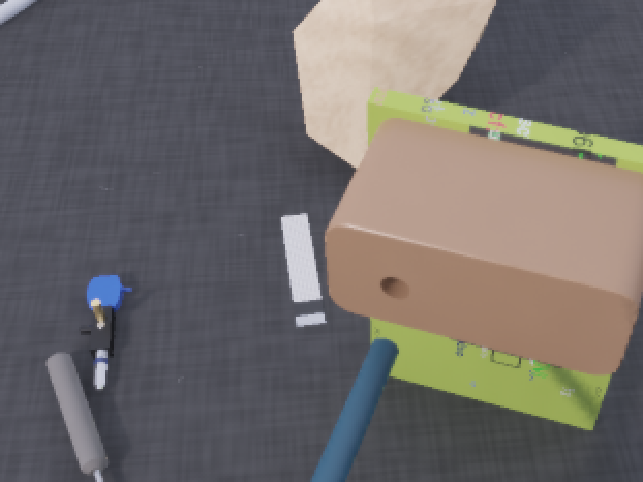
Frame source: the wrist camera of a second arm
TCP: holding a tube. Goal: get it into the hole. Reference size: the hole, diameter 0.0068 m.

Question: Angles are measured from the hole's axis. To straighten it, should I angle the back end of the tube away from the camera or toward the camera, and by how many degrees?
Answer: Away from the camera, 5 degrees
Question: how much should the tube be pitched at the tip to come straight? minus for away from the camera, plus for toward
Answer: +5°
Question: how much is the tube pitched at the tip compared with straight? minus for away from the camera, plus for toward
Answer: -5°
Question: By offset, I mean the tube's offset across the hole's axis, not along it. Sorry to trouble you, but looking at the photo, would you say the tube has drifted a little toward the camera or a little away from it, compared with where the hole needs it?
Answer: away
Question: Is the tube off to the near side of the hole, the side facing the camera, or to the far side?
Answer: far
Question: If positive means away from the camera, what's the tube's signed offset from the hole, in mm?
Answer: +12.6 mm
